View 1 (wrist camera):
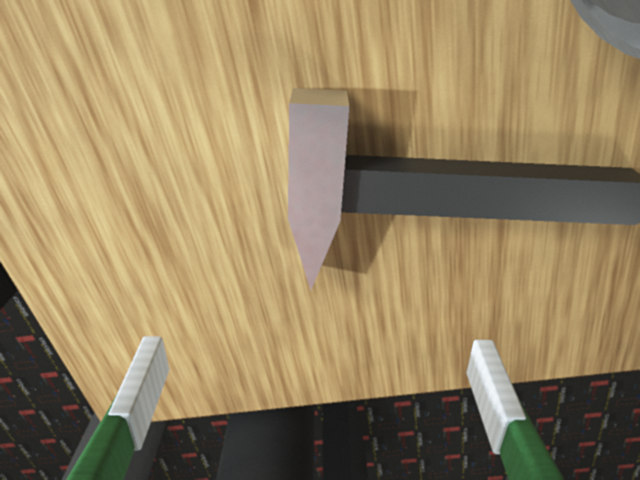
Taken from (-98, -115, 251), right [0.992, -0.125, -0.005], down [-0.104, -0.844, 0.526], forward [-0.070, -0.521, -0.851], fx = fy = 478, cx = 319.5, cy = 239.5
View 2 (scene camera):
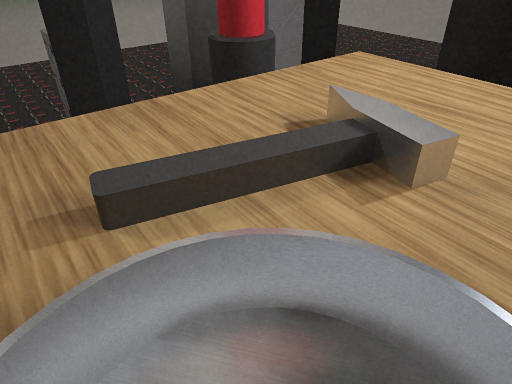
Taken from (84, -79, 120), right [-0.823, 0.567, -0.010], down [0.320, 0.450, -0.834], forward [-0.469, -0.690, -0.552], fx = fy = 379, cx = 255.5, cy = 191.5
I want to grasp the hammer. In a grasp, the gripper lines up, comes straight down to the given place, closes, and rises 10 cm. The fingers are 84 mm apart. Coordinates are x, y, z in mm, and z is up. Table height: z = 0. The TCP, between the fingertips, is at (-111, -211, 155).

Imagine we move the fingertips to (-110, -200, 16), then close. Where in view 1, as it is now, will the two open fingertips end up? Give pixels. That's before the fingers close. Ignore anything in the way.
(238, 139) and (402, 141)

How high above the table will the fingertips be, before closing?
16 mm

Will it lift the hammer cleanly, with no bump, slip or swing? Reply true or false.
true
